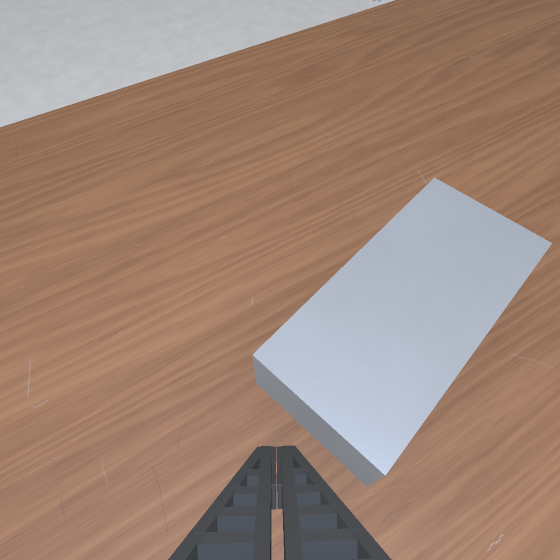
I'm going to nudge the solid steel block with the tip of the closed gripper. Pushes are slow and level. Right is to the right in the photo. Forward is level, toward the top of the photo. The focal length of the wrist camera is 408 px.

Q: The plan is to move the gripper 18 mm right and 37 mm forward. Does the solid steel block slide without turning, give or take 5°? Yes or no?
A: No

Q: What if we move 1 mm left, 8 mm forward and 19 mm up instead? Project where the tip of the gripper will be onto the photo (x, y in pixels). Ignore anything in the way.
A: (271, 411)
